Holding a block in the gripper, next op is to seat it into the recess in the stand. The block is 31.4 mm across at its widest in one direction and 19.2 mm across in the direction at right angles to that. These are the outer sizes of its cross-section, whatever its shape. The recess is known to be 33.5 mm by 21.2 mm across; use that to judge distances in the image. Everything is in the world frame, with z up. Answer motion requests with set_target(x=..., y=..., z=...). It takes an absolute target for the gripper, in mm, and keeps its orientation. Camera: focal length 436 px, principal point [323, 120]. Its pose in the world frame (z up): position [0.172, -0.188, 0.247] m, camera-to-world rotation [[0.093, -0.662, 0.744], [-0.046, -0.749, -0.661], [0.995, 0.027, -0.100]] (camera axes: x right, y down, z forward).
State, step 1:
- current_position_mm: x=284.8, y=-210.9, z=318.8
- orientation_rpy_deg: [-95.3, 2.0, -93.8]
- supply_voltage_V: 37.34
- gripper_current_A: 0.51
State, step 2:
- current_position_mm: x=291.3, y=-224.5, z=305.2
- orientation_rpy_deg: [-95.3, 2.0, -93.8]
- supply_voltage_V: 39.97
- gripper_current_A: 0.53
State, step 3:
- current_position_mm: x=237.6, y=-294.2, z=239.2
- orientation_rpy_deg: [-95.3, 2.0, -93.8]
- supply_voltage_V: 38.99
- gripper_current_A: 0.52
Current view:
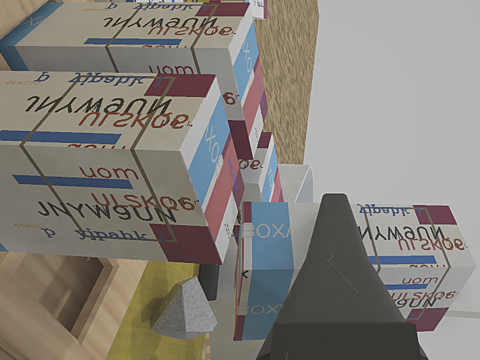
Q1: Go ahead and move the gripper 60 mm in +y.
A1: set_target(x=237.6, y=-234.2, z=239.2)
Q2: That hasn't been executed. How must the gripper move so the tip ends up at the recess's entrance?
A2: set_target(x=235.3, y=-294.2, z=196.8)
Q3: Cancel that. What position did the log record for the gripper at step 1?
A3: x=284.8, y=-210.9, z=318.8
